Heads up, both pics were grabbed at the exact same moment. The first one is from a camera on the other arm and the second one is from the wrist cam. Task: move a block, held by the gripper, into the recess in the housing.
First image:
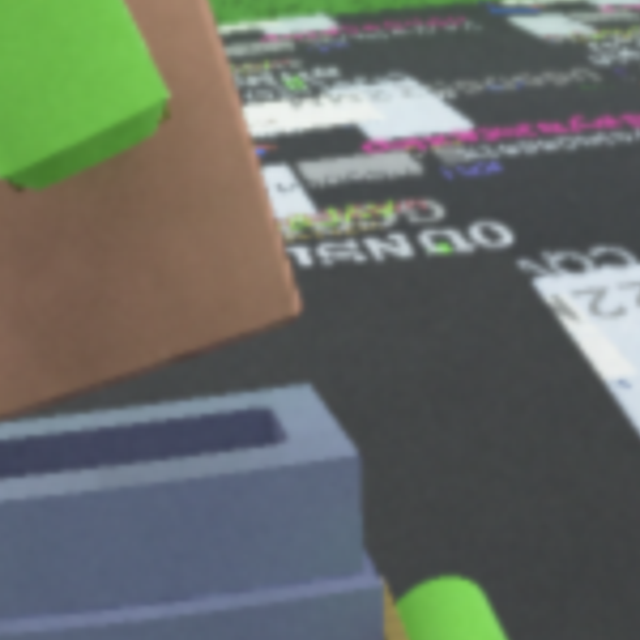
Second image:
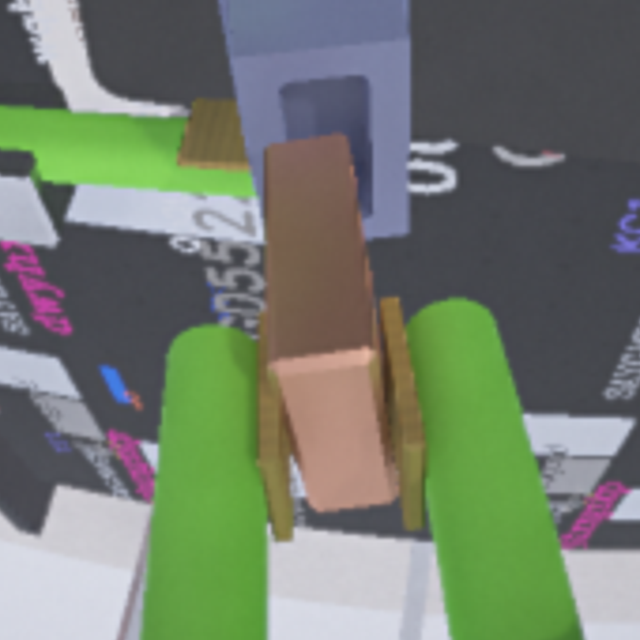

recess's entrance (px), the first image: (124, 443)
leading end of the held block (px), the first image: (142, 361)
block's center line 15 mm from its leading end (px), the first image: (87, 193)
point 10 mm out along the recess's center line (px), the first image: (110, 335)
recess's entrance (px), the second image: (330, 157)
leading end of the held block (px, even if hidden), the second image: (321, 221)
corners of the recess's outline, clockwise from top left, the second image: (277, 83), (369, 73), (373, 218), (297, 226)
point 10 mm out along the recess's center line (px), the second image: (338, 222)
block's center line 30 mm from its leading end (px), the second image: (338, 428)
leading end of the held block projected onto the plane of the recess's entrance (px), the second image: (316, 170)
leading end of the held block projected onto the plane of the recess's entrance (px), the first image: (152, 447)
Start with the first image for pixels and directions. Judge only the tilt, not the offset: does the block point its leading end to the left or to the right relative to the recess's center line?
right
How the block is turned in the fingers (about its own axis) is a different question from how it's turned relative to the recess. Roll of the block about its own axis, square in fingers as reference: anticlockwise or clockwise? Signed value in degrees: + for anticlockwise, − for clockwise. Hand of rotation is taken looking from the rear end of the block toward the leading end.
4
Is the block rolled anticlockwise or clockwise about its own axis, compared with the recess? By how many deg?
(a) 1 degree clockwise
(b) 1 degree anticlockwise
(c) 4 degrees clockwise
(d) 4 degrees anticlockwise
d
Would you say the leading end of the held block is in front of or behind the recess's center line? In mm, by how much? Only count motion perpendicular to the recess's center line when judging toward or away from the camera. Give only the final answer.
in front, 2 mm
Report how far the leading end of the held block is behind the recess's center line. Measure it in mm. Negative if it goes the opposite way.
-2
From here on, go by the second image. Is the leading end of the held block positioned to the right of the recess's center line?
no
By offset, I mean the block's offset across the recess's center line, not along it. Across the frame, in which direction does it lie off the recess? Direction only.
left
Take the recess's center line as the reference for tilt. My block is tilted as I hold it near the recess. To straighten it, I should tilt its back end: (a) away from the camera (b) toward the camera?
a
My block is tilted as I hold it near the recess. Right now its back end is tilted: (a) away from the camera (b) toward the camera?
b
